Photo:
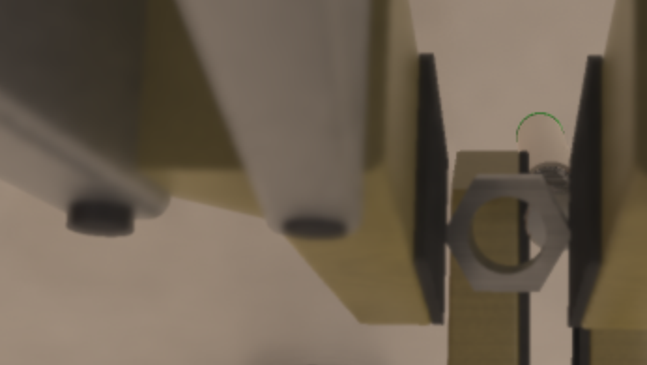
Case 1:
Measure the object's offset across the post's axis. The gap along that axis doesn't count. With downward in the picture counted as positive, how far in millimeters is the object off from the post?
-1 mm
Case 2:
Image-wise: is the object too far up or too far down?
Too far up
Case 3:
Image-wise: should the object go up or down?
Down
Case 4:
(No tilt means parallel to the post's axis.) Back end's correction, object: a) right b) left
a
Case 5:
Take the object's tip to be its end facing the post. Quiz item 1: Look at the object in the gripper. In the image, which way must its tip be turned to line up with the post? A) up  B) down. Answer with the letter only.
A
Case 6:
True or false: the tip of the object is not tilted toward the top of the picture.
True
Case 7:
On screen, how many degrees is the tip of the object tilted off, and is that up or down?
3°, down
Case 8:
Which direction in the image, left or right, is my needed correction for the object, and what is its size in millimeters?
Right, 6 mm
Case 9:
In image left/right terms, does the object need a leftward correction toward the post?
No
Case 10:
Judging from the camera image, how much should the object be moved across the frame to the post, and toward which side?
6 mm toward the right
